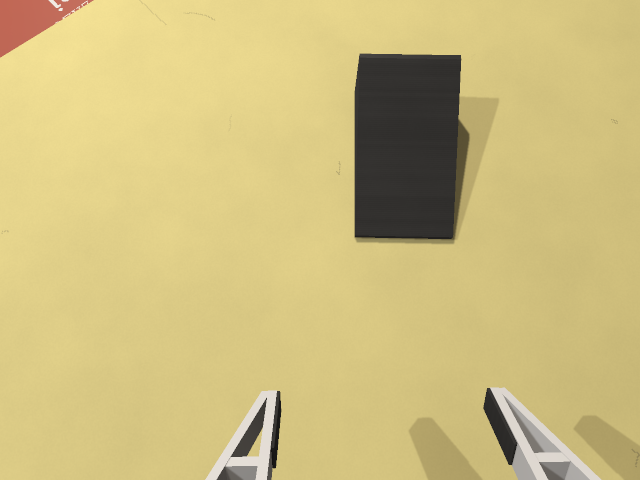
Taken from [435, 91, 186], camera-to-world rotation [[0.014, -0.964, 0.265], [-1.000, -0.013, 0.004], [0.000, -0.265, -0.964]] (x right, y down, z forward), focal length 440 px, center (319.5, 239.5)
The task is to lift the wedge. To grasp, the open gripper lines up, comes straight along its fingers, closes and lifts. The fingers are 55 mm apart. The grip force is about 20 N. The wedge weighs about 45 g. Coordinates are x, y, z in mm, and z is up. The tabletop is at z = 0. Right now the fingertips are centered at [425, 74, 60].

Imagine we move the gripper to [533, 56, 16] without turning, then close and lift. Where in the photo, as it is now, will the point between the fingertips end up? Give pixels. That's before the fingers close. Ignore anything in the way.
[405, 126]

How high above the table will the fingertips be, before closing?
16 mm

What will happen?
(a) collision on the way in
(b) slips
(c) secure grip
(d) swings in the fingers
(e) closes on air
c
